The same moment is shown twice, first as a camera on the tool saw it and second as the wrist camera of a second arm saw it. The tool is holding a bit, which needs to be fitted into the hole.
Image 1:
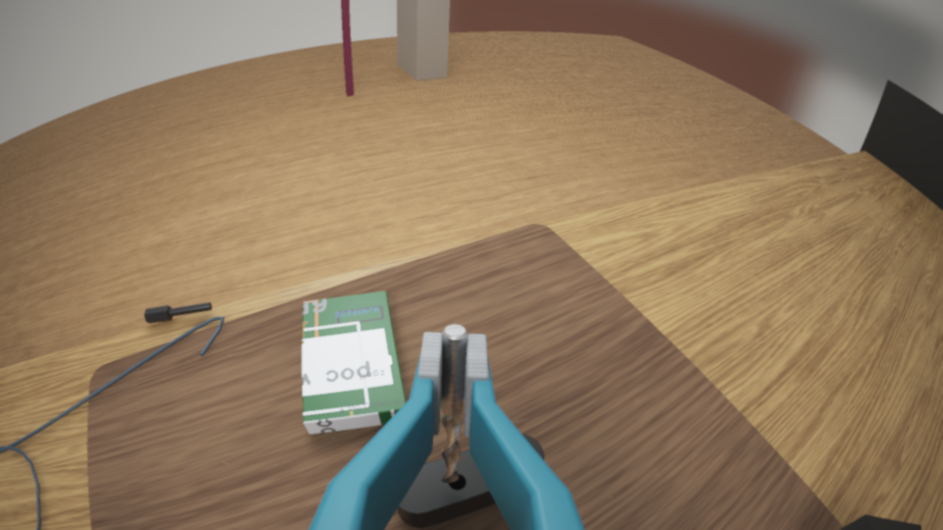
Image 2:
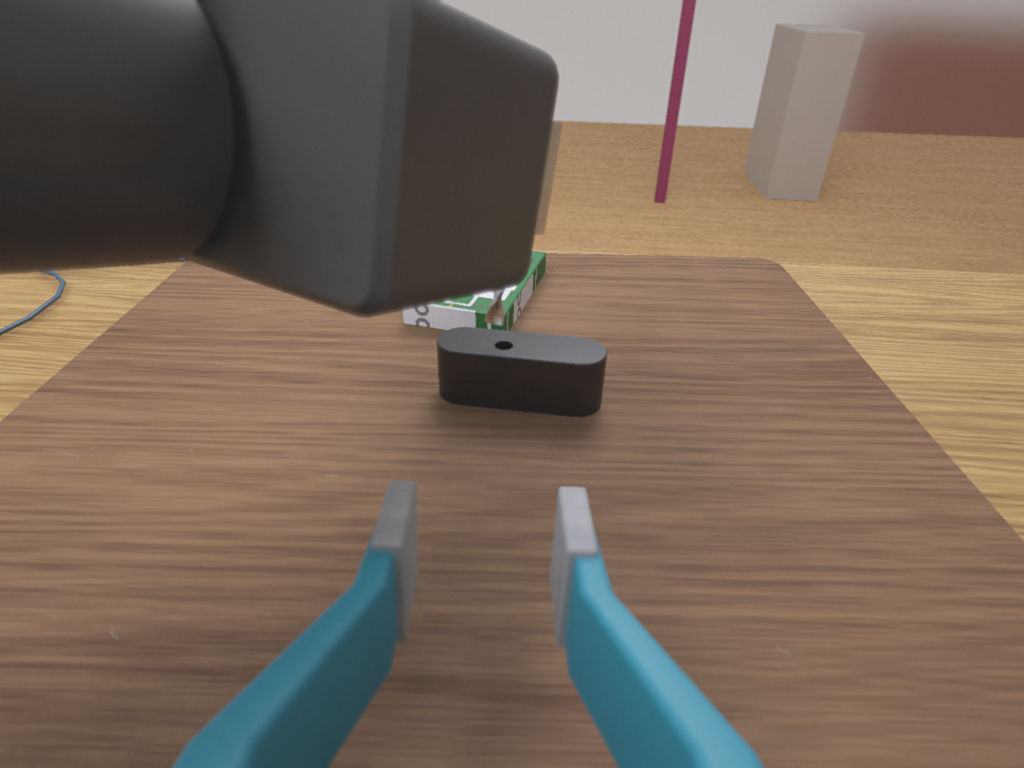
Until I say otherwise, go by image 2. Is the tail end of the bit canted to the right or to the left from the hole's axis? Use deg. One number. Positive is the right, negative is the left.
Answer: 8

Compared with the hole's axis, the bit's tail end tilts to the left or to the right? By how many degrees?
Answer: 8° right

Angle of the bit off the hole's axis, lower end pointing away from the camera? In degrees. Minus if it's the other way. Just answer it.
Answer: -13

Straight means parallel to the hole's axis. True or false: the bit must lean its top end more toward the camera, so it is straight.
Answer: True
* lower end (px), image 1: (450, 479)
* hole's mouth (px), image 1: (457, 481)
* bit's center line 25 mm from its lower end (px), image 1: (451, 441)
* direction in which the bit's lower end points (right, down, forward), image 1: [-0.05, 0.90, 0.44]
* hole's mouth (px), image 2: (503, 345)
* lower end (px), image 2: (493, 323)
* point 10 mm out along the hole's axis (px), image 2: (504, 323)
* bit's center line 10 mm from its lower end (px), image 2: (497, 299)
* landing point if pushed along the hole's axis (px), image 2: (493, 346)
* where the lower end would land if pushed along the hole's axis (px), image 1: (449, 487)
